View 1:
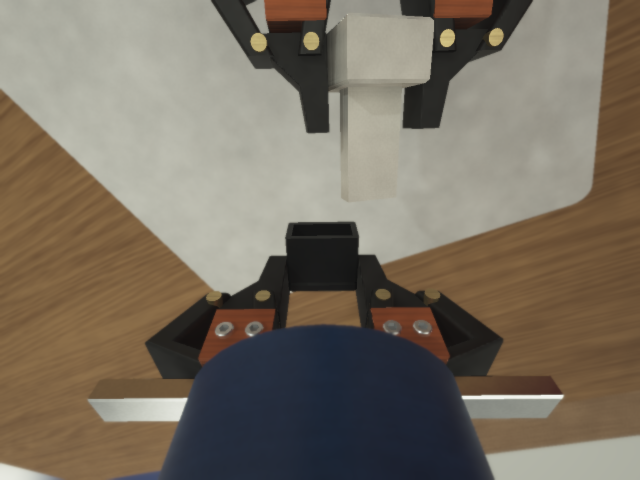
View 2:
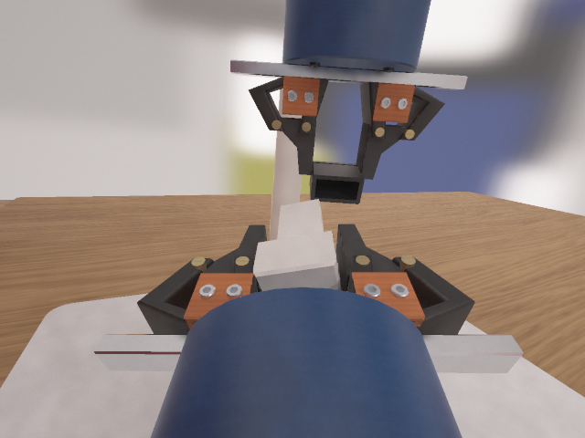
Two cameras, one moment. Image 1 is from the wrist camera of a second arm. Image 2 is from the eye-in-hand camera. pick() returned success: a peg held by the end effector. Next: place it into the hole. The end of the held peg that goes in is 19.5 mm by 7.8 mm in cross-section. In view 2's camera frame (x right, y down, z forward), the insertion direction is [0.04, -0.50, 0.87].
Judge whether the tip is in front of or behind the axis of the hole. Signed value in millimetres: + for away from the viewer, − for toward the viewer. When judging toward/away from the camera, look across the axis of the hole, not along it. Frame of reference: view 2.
3.6

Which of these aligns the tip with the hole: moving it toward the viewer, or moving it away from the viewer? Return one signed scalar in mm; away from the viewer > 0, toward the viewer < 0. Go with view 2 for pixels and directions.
-3.6

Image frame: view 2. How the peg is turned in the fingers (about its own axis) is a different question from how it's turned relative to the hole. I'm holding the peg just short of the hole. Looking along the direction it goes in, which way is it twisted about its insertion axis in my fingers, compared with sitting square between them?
Counterclockwise

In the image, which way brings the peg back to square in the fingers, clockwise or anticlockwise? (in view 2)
clockwise

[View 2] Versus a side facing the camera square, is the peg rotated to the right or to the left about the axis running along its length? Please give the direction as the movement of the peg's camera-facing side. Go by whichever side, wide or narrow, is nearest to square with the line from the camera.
left

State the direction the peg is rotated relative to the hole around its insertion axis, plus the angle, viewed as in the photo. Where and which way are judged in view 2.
counterclockwise, 16.2°

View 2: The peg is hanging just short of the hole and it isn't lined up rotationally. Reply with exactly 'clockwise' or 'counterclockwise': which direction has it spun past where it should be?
counterclockwise

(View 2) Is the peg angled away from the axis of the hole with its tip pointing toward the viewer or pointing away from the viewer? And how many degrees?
5.7 deg toward

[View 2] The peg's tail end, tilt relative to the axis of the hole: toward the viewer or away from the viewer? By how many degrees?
5.7 deg away
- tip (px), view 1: [368, 197]
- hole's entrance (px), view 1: [322, 229]
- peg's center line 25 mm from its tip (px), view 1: [369, 128]
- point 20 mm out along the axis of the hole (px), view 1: [321, 177]
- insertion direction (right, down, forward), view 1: [0.01, 0.90, 0.44]
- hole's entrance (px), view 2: [336, 189]
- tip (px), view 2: [301, 208]
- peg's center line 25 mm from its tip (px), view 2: [301, 240]
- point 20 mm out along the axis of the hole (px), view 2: [341, 207]
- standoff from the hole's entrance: 9.9 mm
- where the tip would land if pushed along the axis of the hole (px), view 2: [301, 200]
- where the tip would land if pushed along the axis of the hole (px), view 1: [366, 221]

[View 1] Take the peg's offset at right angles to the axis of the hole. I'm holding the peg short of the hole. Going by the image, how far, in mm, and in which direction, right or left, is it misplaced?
17.3 mm, right

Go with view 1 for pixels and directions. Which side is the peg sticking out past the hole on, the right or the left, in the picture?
right
